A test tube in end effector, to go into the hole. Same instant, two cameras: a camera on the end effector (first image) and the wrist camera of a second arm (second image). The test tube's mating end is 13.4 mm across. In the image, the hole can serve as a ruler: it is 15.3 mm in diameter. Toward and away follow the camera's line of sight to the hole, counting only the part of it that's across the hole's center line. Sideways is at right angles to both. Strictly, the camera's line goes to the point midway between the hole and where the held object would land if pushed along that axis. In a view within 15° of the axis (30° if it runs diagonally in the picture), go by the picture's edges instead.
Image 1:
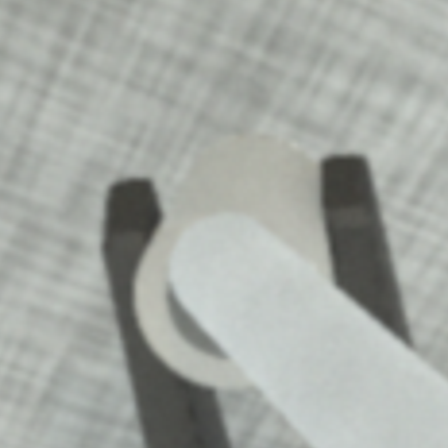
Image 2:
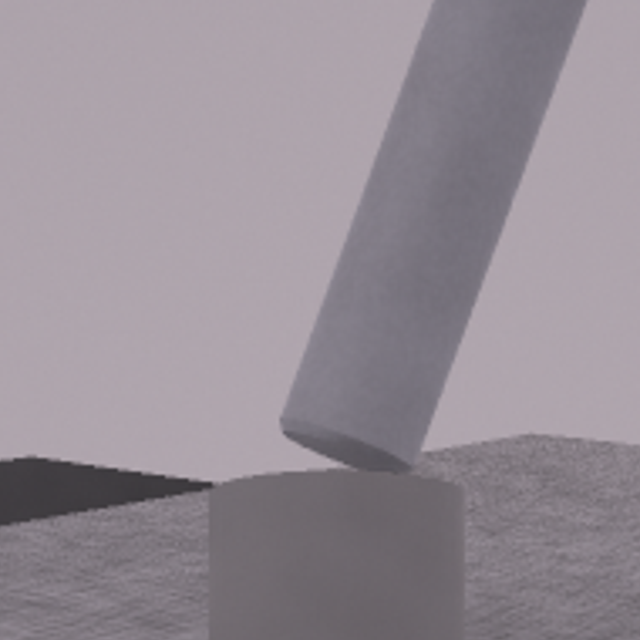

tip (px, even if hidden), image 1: (222, 265)
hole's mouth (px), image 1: (229, 300)
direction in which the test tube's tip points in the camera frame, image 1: [-0.44, -0.37, 0.82]
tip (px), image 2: (342, 455)
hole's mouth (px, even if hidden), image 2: (336, 494)
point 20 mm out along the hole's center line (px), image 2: (336, 273)
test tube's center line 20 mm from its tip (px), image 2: (417, 252)
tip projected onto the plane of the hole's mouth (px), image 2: (342, 504)
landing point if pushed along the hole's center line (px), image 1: (226, 255)
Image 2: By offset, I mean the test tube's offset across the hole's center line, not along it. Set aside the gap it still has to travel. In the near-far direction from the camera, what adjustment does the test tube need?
Move it nearer the camera.
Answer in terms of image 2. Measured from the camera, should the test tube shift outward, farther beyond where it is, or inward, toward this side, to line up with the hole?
Inward
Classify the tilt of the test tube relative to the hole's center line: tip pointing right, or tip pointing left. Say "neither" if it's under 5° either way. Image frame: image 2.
left
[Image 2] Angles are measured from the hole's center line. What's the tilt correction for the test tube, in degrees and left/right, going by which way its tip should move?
20° right
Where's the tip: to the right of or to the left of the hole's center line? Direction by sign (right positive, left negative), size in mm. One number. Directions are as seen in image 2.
0.5
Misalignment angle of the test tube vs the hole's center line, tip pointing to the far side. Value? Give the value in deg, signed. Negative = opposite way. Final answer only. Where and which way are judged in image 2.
4
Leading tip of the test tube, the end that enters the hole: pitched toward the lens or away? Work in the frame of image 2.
Away
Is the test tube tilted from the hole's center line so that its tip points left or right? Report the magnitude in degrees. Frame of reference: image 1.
20° left
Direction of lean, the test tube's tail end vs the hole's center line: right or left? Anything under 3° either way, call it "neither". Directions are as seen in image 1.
right
